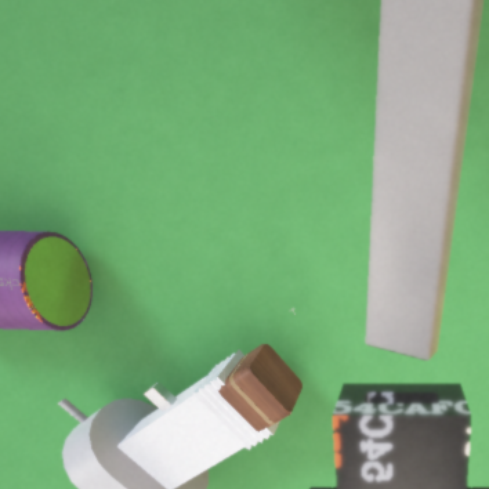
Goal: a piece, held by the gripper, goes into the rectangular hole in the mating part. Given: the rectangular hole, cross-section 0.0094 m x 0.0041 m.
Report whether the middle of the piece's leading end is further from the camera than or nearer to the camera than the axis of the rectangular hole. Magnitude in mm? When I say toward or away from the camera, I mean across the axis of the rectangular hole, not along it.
Further, 1.7 mm
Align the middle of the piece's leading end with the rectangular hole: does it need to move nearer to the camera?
Yes
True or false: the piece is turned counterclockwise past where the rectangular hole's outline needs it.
False
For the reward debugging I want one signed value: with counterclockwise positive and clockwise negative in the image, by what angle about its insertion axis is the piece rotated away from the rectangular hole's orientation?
-23°
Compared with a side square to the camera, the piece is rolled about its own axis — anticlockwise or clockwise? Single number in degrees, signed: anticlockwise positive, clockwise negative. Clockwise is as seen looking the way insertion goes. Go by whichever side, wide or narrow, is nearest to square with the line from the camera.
-21
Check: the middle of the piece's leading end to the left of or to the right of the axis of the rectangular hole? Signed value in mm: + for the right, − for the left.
-0.1
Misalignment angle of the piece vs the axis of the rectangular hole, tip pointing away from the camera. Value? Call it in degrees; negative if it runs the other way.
9
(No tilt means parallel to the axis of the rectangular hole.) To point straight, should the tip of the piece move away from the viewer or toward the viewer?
toward
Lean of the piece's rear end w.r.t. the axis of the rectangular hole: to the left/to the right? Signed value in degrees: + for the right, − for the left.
5
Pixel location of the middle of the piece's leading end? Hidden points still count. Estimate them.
(401, 348)
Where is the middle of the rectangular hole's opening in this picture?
(401, 398)
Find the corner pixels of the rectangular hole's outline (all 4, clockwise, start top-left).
(366, 392), (437, 392), (439, 404), (364, 404)
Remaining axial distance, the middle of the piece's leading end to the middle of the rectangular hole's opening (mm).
6.1 mm
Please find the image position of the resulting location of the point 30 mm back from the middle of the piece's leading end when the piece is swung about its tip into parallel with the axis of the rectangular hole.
(401, 70)
